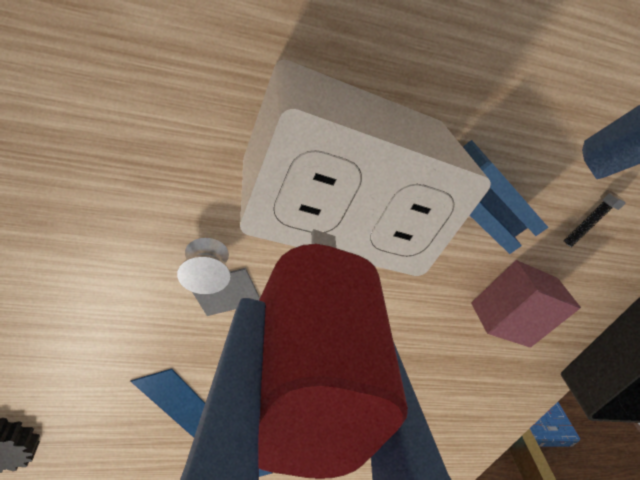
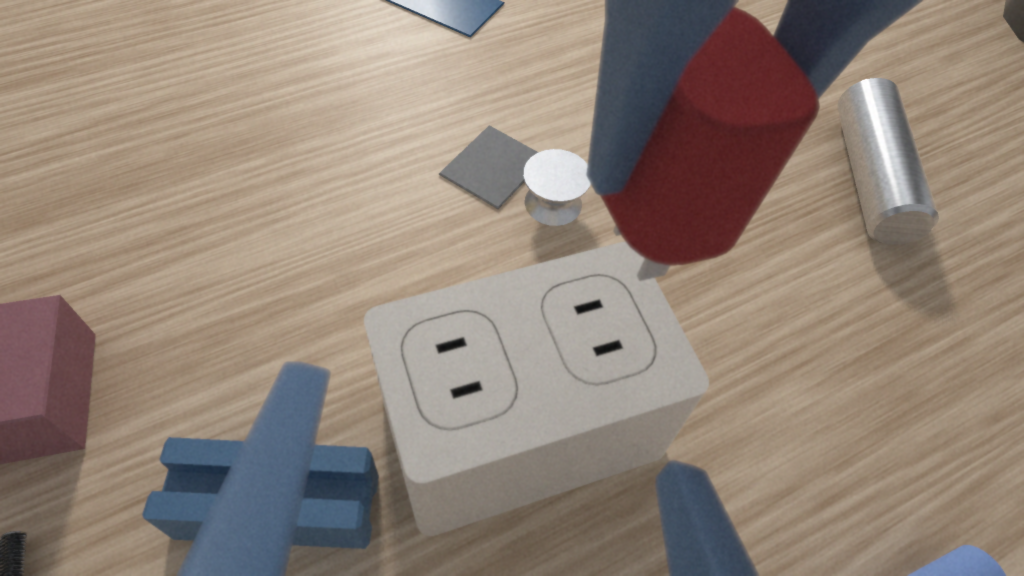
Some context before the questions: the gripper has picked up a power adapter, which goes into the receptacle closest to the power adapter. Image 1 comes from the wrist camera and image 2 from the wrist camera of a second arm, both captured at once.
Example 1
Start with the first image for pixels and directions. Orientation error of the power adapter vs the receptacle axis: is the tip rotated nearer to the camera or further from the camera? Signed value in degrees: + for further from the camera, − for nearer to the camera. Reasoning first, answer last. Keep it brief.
Tip at (314, 251)
50 mm back along its center line: (320, 425)
If it were straight, that would be at (343, 428)
The difference has a component of 6.1 px nearer to the camera
At about 2.71 px/mm, that's 6.1 / 2.71 = 2.3 mm
Its rear end leans asin(2.3 / 50) = 3° that way, so its tip points further from the camera
Final answer: 3

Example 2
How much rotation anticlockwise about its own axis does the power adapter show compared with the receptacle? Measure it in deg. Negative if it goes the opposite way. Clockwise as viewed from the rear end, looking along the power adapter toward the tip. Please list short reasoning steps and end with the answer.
Across its tip, its midline runs from (303, 247) to (324, 254)
Matched to the receptacle, that would run from (303, 247) to (324, 254)
So it's rolled about 0°
Final answer: 0

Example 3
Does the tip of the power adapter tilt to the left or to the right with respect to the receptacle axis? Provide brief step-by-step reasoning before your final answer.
Tip at (314, 251)
50 mm back along its center line: (320, 425)
If it were straight, that would be at (343, 428)
The difference has a component of 21.6 px to the left
At about 5.51 px/mm, that's 21.6 / 5.51 = 3.9 mm
Its rear end leans asin(3.9 / 50) = 4° that way, so its tip points to the right
Final answer: Right

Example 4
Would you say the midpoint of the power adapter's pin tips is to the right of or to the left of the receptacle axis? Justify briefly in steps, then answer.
Tip at (314, 251), receptacle at (317, 195)
Gap along the axis ≈ 30.5 mm
Pushed straight in, it lands at (304, 191)
Its miss has a component of 12.0 px to the left
Scale that way ≈ 3.02 px/mm
Offset = 12.0 / 3.02 = 4.0 mm
Final answer: Left

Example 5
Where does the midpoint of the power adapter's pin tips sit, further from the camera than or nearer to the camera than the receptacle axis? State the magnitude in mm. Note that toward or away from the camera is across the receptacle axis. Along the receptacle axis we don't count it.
2.4 mm nearer

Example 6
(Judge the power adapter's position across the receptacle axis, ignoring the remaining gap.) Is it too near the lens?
Yes
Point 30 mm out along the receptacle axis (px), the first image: (329, 253)
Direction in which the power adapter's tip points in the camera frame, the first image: [-0.03, -0.60, 0.80]
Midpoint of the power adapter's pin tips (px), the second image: (638, 253)
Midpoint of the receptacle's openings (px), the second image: (598, 327)
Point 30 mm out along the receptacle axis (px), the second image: (618, 259)
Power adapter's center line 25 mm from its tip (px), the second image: (674, 176)
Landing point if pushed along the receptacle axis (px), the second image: (614, 322)

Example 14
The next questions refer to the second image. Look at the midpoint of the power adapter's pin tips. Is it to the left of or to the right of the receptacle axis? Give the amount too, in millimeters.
3.7 mm right

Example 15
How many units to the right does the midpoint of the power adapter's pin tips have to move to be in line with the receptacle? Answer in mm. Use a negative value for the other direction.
-3.7

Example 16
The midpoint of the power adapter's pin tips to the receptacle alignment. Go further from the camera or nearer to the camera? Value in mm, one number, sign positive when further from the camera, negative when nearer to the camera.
-2.9

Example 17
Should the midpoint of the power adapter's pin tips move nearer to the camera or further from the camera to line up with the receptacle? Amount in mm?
2.9 mm nearer
